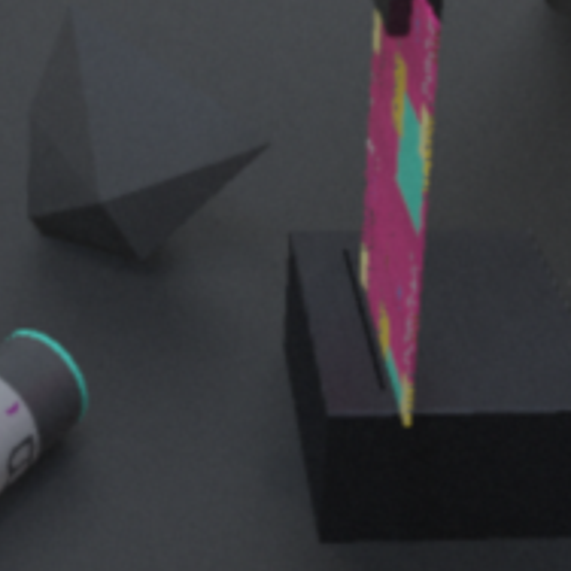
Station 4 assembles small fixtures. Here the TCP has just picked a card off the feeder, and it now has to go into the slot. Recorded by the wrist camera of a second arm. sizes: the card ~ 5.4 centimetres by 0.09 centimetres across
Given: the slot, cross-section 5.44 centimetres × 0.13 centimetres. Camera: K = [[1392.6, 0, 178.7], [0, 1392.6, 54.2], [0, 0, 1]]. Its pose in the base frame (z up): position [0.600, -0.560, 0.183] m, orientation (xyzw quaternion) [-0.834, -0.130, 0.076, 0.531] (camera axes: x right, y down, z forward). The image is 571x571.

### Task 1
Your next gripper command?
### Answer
Move the card 5 mm to the left and 18 mm away from the viewer. Then slide it straight in.

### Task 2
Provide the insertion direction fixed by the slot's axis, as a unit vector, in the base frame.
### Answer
[0.00, 0.00, -1.00]

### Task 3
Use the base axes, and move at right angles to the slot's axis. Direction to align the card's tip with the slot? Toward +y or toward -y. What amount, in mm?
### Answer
18 mm +y

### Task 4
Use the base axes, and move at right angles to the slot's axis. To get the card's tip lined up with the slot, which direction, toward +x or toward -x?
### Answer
-x

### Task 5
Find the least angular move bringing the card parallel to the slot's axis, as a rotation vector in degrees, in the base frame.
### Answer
[1, 1, 0]

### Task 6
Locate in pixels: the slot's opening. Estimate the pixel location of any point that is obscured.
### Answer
[362, 313]

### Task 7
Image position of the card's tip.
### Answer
[383, 345]

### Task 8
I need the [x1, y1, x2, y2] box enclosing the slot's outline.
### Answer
[342, 251, 385, 386]

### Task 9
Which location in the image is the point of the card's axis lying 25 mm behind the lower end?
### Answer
[389, 245]

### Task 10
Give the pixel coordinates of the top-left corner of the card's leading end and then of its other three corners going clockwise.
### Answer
[361, 280], [365, 279], [408, 421], [403, 421]

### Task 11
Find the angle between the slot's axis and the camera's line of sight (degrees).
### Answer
55

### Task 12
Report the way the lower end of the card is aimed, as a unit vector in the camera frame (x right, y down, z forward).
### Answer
[0.01, 0.92, 0.40]

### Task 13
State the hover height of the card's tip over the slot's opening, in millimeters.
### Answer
5

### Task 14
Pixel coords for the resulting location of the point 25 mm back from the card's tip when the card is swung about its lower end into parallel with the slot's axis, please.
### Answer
[392, 247]

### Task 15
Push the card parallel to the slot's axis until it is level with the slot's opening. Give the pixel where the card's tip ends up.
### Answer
[381, 365]
